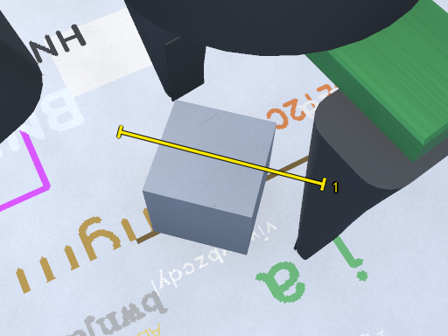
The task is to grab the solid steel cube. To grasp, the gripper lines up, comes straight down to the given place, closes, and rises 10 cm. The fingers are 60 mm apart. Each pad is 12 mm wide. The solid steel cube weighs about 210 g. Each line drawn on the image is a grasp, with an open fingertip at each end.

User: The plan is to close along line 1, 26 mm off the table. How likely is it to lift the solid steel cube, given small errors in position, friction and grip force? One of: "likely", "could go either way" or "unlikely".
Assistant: likely
